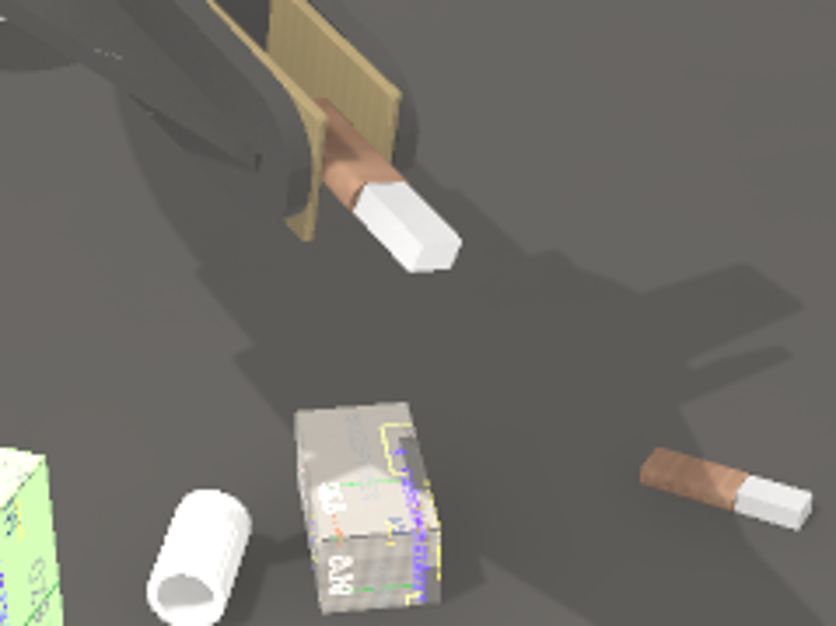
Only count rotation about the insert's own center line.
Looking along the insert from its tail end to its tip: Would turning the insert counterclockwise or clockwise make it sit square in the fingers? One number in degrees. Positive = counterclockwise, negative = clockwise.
-16

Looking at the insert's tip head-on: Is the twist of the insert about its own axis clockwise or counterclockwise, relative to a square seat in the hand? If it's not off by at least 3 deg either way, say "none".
Clockwise
